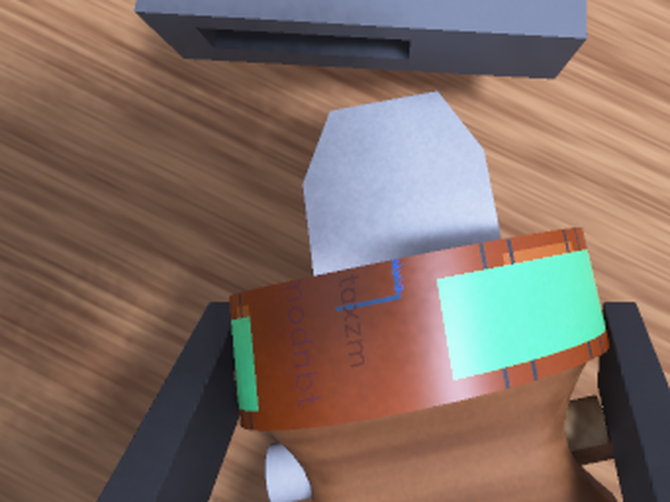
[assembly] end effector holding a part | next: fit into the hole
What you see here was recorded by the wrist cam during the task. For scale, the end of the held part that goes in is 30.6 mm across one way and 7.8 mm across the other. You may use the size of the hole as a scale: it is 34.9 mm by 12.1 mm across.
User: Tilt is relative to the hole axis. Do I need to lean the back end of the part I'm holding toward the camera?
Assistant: No.

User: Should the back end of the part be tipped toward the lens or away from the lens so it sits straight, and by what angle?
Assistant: Away from the lens, 2°

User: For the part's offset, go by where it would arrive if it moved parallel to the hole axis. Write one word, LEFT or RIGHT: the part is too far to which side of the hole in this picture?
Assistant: RIGHT

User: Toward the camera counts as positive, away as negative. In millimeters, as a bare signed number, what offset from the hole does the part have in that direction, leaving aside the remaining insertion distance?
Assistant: -4.1

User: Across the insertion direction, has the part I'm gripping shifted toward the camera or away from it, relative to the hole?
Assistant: It has shifted away from the camera.

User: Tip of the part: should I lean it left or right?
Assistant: Right.

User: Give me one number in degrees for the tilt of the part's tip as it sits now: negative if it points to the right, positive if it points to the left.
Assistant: +13°
